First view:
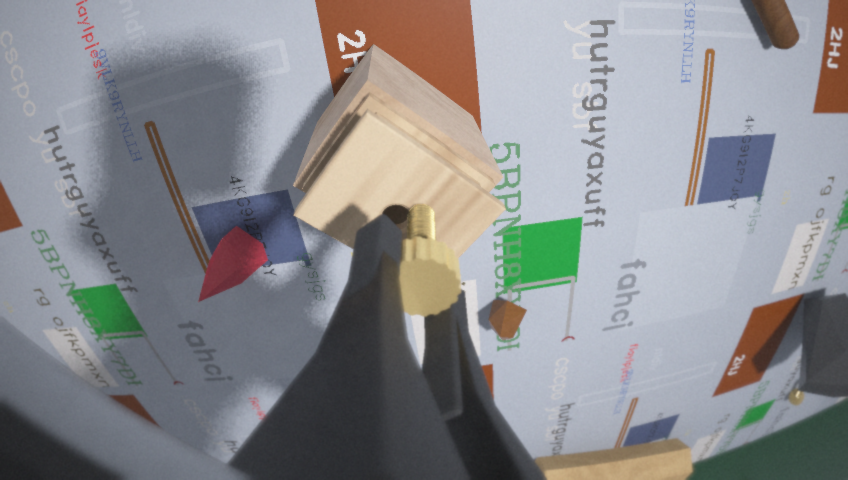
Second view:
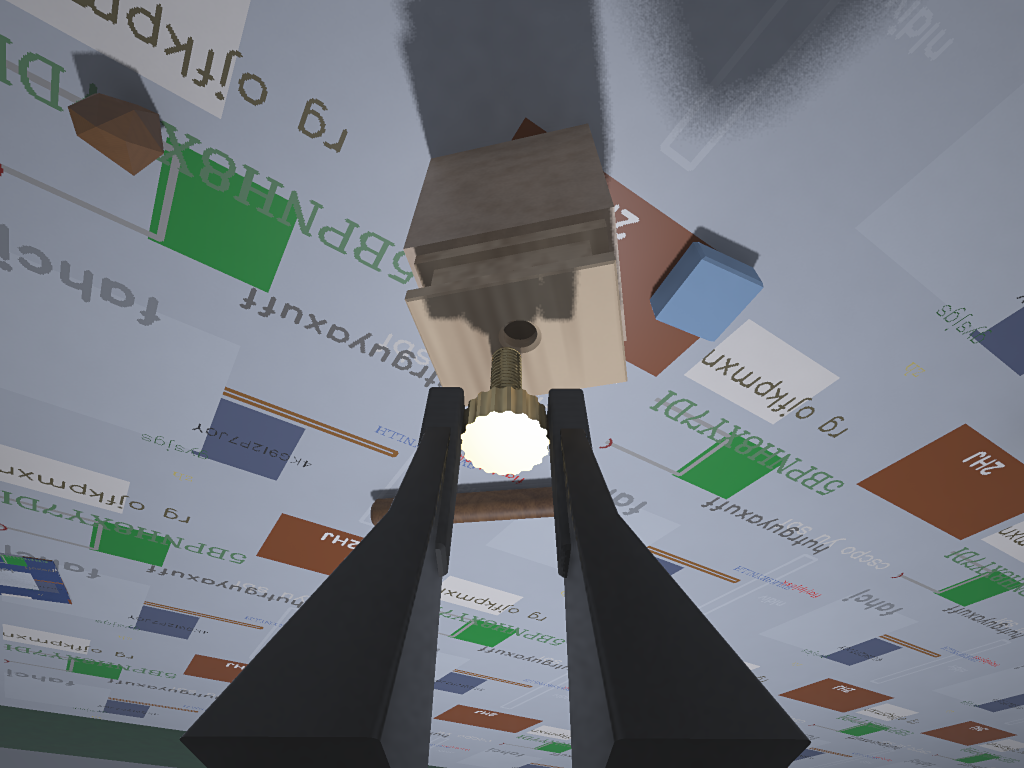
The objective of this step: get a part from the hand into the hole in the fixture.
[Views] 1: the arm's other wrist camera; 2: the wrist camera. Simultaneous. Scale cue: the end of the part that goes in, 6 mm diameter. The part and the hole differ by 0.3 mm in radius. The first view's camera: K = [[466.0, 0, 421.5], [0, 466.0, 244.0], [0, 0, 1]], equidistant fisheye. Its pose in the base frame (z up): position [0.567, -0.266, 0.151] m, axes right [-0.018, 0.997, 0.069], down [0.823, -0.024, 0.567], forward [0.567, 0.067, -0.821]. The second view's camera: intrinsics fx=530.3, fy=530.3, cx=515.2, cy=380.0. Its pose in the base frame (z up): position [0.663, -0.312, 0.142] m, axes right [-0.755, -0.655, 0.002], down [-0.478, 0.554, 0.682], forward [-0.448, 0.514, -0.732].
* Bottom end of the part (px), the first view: [421, 214]
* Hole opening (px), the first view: [395, 219]
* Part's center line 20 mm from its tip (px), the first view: [421, 275]
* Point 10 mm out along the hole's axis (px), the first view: [397, 245]
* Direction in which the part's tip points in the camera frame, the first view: [0.00, -0.61, 0.79]
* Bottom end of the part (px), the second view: [506, 358]
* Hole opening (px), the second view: [520, 336]
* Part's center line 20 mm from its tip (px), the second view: [505, 429]
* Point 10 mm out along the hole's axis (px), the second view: [520, 372]
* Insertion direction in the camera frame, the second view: [0.00, -0.68, 0.73]
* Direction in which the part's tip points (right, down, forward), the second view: [0.00, -0.61, 0.79]
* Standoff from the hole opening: 0.4 mm
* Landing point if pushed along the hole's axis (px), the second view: [506, 357]
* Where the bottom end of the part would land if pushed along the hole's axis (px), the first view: [421, 213]

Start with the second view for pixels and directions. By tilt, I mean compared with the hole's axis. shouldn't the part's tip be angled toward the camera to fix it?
yes

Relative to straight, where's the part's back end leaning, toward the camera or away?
It's leaning toward the camera.

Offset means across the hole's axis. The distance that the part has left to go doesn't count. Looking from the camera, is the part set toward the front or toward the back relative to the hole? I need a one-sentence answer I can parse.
It is set toward the back.

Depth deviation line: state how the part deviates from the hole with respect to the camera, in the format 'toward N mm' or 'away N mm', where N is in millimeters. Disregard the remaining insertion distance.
away 5.1 mm

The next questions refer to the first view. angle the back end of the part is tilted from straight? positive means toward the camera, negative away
-3°

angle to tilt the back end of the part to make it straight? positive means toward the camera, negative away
+3°
